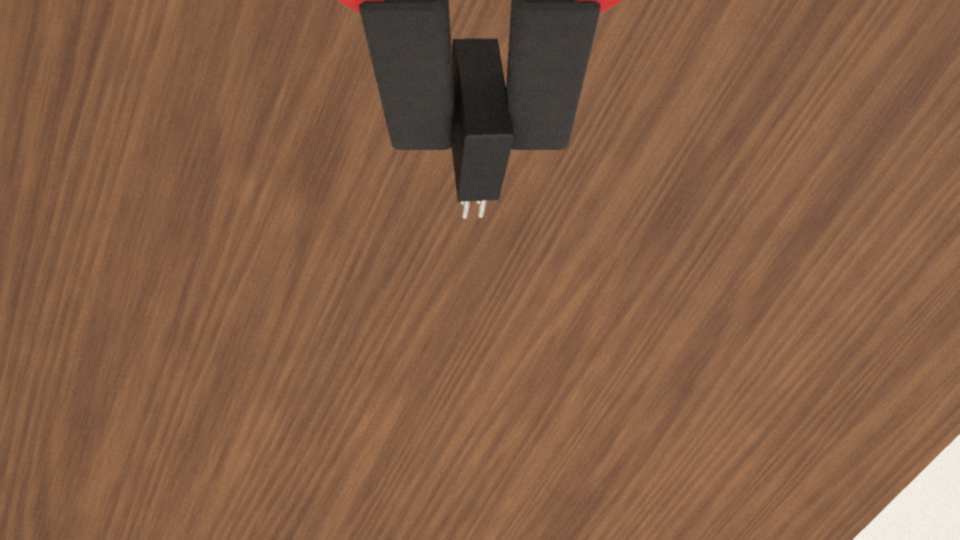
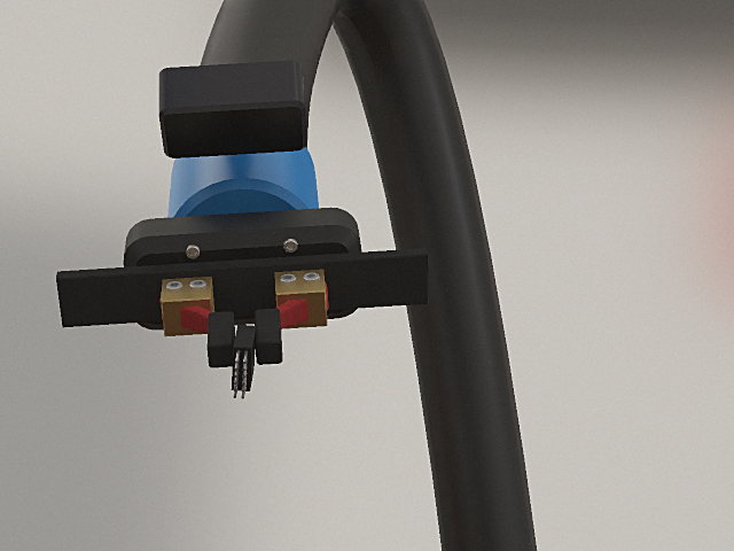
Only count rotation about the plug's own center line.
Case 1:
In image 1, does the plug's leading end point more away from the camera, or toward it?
Away
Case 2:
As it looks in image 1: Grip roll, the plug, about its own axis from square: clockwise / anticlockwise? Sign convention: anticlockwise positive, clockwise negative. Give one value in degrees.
6
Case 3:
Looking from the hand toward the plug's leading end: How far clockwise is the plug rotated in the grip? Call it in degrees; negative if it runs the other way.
-6
